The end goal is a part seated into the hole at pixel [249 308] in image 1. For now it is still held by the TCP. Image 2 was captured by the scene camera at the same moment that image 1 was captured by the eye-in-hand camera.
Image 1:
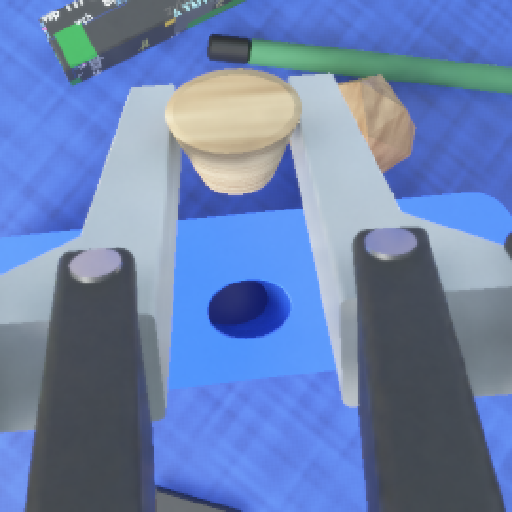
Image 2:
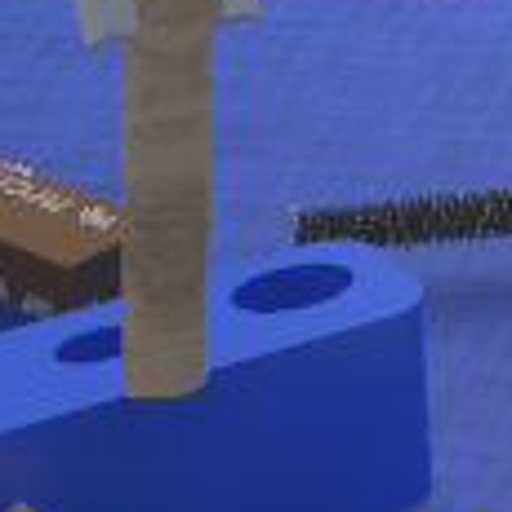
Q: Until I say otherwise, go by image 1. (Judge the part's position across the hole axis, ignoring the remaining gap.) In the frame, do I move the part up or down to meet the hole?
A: down
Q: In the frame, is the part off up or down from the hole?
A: up
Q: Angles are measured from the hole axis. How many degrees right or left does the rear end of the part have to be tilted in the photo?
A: 6° right.
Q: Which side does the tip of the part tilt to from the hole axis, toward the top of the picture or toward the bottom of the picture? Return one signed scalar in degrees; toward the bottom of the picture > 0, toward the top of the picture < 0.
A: -1
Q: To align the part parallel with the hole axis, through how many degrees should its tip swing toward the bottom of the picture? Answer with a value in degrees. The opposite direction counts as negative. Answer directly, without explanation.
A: 1
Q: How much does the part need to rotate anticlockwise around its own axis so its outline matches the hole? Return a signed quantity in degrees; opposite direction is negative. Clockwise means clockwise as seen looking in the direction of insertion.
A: 2
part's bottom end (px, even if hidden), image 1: (237, 171)
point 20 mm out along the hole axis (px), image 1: (260, 314)
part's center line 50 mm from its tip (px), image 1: (236, 148)
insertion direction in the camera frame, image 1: [-0.09, 0.22, 0.97]
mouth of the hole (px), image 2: (99, 344)
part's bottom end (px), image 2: (164, 388)
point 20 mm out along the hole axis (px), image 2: (89, 250)
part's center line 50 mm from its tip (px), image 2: (166, 133)
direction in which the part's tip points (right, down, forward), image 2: [0.01, 0.93, 0.38]
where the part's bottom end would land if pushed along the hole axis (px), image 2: (166, 410)
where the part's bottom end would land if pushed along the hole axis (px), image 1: (235, 173)
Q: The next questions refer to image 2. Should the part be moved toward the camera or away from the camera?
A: away from the camera
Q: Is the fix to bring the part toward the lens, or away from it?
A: Away from the lens, 27.0 mm.
